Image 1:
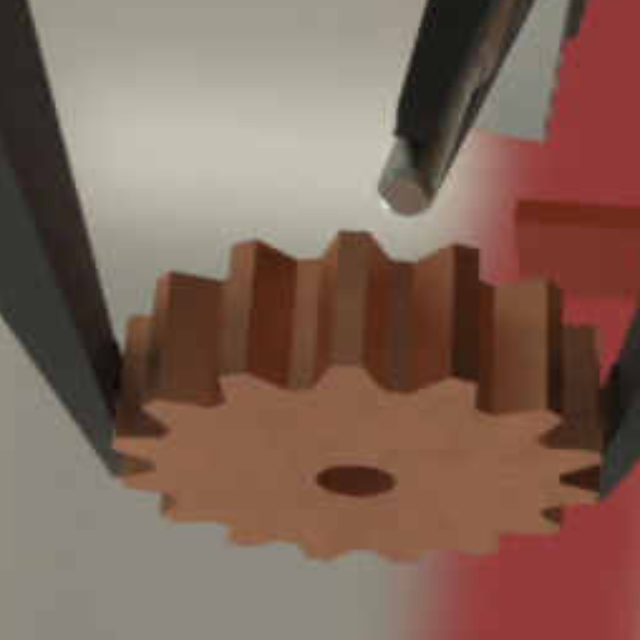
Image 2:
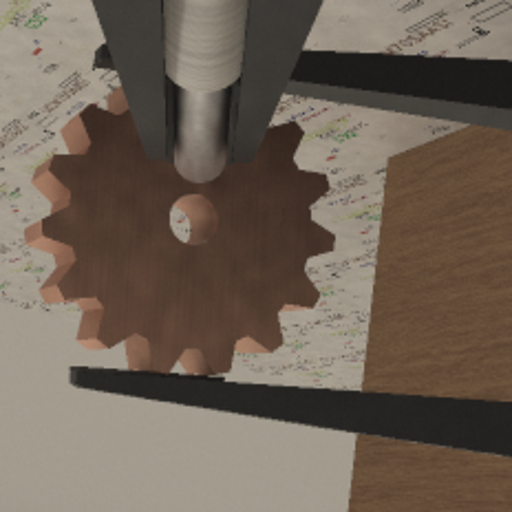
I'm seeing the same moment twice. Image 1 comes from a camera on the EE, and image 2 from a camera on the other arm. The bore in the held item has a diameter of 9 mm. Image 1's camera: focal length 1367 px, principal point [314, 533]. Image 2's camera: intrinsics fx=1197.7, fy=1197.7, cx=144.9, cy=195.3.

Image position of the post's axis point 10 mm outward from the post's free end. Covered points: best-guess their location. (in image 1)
[386, 242]

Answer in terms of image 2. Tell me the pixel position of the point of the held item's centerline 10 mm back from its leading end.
[176, 225]

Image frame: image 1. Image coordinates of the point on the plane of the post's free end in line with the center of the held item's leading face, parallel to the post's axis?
[420, 204]

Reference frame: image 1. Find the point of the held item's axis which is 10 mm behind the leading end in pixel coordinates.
[357, 441]

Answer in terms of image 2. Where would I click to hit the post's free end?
[199, 161]

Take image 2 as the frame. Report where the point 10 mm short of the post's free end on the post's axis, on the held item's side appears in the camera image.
[198, 186]

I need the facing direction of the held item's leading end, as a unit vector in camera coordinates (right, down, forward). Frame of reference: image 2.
[0.29, -0.13, -0.95]

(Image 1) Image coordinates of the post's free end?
[403, 196]

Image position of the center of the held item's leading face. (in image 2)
[193, 219]

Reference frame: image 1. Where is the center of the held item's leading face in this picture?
[361, 363]

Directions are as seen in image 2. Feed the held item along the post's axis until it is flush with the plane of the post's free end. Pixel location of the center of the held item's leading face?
[196, 147]

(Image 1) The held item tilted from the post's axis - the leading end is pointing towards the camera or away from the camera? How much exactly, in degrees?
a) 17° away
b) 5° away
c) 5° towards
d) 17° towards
d

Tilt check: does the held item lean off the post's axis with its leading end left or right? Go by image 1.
left

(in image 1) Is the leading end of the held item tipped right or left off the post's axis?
left
